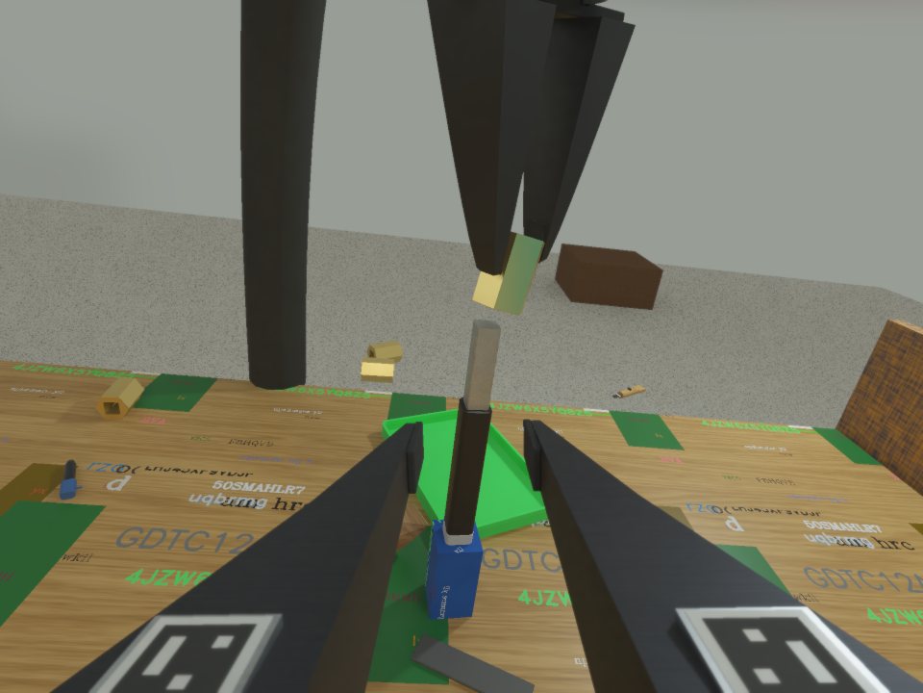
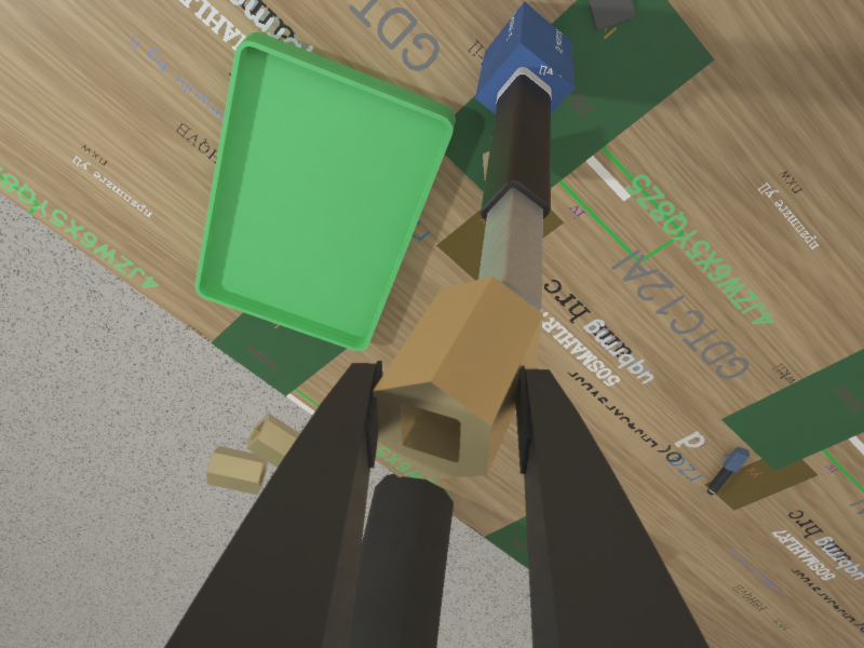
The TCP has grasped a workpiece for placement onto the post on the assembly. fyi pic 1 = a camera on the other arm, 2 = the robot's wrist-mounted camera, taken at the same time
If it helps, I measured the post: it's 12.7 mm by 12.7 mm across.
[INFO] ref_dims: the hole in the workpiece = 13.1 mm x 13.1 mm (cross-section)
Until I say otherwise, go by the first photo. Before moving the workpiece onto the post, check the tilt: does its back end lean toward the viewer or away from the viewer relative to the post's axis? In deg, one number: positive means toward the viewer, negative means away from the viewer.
-11.9
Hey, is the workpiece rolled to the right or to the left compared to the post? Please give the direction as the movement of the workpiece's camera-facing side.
Right
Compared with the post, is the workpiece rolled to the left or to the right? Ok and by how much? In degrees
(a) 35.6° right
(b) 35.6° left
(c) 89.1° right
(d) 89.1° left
a
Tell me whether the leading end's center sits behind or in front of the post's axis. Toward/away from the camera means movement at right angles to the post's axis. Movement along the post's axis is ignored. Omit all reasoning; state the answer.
Behind
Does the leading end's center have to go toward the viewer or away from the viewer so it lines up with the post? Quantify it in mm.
Toward, 2.0 mm
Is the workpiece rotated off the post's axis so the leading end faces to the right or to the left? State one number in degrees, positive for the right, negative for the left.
-8.9
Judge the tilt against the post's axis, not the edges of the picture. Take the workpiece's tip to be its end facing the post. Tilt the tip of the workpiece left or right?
Right
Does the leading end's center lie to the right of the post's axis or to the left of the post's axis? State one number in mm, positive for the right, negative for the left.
4.1
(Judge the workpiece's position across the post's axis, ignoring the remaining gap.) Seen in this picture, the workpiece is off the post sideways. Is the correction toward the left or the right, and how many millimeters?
Toward the left, 4.1 mm
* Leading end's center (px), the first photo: (497, 307)
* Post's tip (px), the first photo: (487, 324)
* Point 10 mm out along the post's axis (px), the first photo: (489, 306)
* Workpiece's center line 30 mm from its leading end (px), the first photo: (515, 251)
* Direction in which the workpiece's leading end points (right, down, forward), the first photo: [-0.28, 0.94, 0.21]
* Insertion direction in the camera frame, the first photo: [-0.11, 0.91, 0.40]
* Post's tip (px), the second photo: (507, 308)
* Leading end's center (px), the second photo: (489, 324)
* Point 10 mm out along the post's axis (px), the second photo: (505, 333)
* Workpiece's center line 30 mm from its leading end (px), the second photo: (445, 406)
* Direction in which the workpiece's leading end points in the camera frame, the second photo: [0.38, -0.58, 0.72]
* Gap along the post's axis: 9.6 mm
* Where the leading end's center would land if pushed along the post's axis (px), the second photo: (492, 301)
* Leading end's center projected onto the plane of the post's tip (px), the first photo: (495, 324)
